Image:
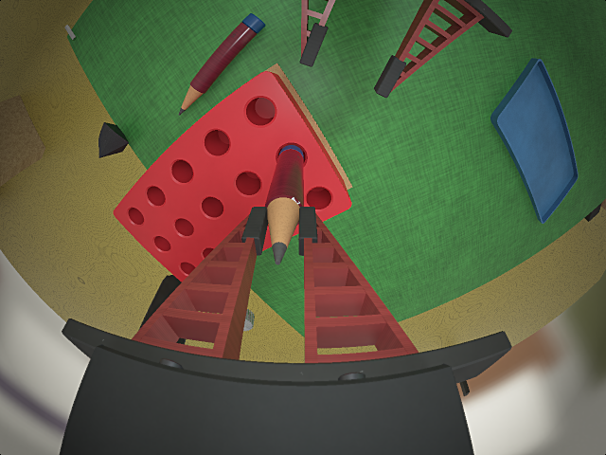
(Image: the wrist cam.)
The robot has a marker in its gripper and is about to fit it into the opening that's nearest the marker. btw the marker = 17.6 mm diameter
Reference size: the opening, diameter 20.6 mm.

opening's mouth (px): (291,157)
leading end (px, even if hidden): (291,156)
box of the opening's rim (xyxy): [277, 144, 305, 170]
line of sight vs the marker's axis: 18°
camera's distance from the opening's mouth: 17.5 cm
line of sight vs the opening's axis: 19°
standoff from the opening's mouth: 0.2 mm
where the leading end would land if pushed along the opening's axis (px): (291,156)
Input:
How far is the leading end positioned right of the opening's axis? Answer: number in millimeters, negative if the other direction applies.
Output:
-0.3
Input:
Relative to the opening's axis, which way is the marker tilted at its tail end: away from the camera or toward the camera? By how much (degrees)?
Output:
0°
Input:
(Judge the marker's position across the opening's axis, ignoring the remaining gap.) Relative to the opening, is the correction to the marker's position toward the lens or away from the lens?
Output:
Away from the lens
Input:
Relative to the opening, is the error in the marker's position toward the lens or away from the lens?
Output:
Toward the lens
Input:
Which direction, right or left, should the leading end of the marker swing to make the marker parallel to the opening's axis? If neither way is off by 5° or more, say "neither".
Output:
neither
